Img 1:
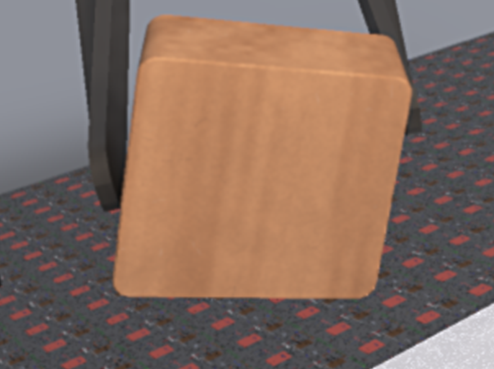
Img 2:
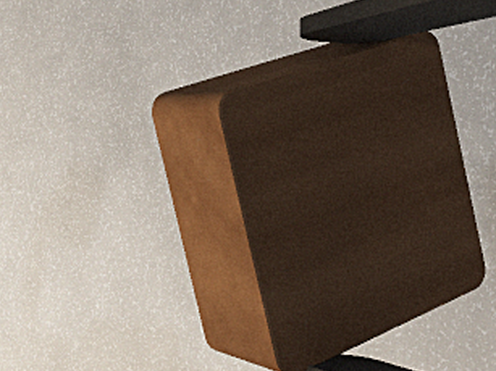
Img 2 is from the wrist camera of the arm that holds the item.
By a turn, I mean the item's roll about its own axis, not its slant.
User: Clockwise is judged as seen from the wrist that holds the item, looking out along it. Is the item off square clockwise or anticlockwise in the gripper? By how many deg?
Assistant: Anticlockwise, 19°

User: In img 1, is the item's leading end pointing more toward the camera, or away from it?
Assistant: Toward

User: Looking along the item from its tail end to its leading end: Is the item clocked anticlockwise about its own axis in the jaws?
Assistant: Yes
